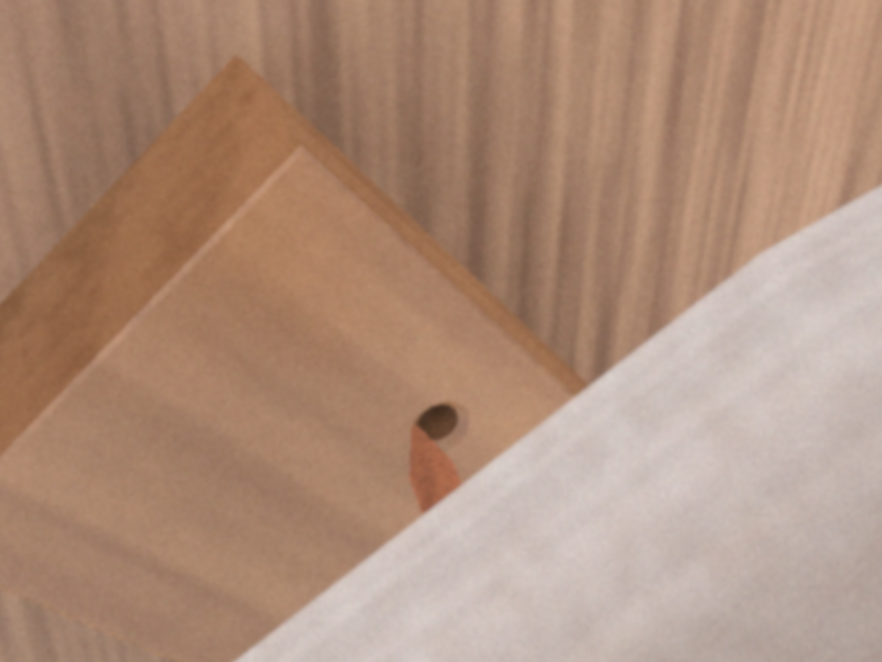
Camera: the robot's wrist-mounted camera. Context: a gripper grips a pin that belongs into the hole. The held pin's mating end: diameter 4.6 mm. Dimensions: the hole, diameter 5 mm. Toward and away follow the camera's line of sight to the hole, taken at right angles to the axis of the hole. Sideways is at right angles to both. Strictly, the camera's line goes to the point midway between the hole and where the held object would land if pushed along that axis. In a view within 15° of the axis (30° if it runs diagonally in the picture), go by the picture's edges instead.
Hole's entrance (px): [440, 427]
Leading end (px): [414, 427]
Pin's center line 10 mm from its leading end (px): [440, 495]
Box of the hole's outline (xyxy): [419, 409, 461, 446]
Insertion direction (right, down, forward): [-0.40, -0.54, 0.74]
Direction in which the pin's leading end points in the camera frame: [-0.31, -0.62, 0.72]
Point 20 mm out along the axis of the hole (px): [513, 543]
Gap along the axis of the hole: 7 mm
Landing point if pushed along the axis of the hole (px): [392, 392]
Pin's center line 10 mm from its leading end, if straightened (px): [450, 487]
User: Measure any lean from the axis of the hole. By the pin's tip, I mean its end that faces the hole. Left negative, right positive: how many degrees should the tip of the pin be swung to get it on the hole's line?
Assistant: -7°
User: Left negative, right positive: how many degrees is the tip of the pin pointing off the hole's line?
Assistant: 7°
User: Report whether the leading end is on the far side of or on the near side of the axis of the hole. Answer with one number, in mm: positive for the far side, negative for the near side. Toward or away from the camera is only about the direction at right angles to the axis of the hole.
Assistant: -8
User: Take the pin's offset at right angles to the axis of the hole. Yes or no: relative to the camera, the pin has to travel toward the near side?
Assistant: No
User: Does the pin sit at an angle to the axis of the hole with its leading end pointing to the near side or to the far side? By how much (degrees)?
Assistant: 2° to the near side
